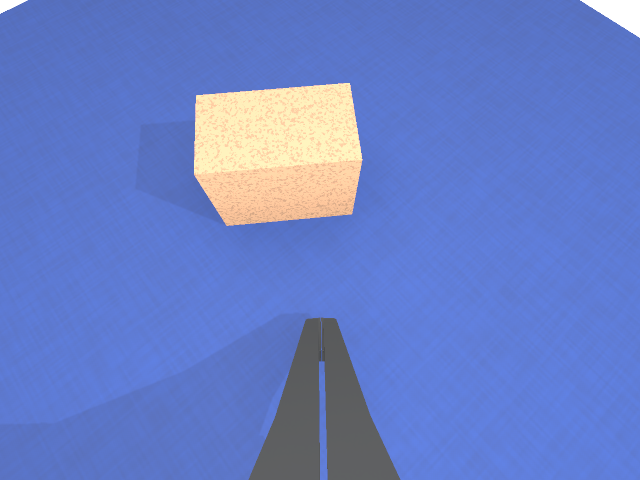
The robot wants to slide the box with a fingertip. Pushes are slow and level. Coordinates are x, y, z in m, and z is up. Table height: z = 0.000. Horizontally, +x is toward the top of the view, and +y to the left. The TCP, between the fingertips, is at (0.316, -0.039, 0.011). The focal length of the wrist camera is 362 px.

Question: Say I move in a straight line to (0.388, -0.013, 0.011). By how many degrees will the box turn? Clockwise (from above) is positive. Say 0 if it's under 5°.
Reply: 21

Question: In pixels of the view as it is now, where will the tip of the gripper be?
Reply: (266, 168)

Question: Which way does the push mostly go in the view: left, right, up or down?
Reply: up

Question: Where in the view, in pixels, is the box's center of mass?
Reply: (282, 161)

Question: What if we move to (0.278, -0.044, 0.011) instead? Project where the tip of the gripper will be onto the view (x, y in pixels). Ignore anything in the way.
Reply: (336, 425)

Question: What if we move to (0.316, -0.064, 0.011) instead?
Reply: (383, 322)
